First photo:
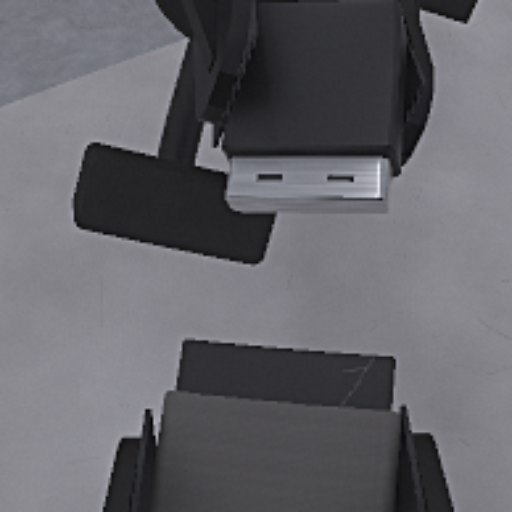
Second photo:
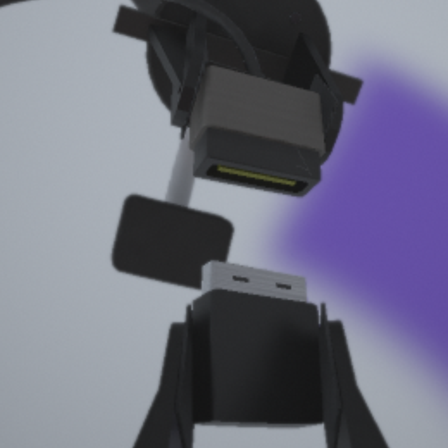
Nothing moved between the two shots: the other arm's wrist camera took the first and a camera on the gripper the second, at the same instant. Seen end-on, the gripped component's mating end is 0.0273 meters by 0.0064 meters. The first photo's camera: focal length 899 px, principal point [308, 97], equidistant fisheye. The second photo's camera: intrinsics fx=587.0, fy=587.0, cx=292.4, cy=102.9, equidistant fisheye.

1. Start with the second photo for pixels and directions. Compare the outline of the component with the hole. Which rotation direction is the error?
Clockwise

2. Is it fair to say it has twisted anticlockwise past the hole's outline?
No

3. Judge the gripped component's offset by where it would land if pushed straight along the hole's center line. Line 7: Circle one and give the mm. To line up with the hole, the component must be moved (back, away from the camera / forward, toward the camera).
Forward, toward the camera, 2 mm

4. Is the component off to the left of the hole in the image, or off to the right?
It's off to the left.

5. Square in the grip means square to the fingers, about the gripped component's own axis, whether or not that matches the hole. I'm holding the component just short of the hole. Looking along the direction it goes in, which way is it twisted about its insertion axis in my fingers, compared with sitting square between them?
Clockwise

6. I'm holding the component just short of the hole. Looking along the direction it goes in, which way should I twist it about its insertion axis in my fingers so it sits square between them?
Counterclockwise
